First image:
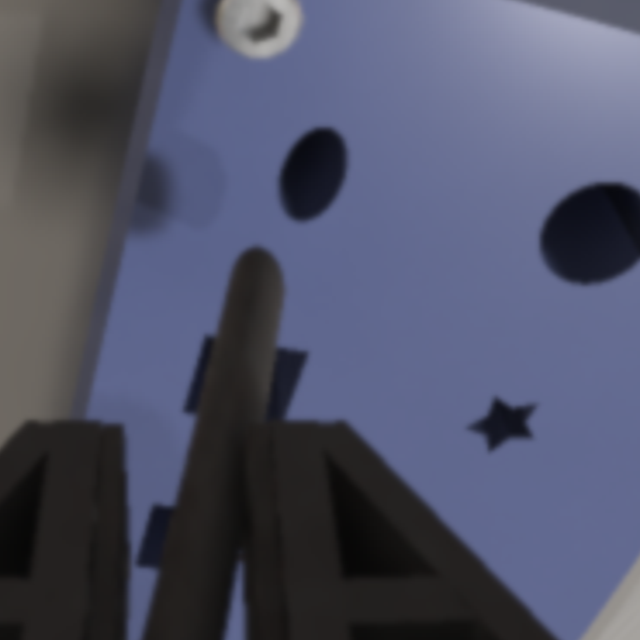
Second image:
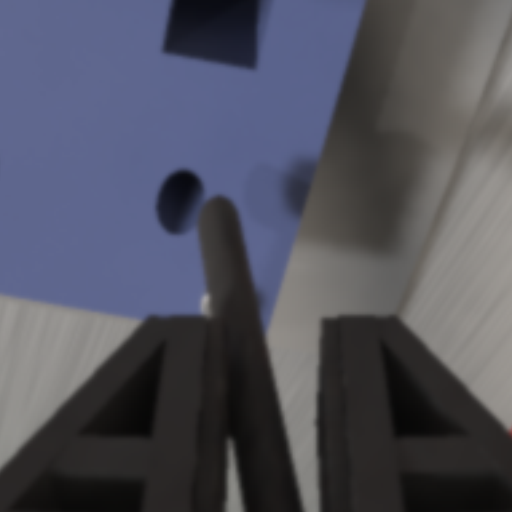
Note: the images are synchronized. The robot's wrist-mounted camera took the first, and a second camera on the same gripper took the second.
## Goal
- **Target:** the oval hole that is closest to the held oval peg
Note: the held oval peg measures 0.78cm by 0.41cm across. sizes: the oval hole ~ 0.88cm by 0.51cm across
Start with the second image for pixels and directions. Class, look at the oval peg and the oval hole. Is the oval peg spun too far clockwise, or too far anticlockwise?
anticlockwise
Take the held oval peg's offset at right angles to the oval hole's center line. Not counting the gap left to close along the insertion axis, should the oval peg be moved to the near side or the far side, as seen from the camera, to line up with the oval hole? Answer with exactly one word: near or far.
far
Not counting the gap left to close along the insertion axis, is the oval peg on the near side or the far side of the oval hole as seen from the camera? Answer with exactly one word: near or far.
near
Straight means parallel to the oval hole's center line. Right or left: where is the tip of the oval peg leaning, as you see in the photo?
left
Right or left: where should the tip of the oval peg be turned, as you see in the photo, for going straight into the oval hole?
right
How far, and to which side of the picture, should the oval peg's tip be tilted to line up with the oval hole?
9.5° to the right
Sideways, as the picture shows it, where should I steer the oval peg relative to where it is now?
Further left
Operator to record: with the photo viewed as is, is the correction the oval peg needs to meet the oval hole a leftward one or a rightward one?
Leftward
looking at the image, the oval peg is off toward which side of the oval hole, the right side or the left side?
the right side
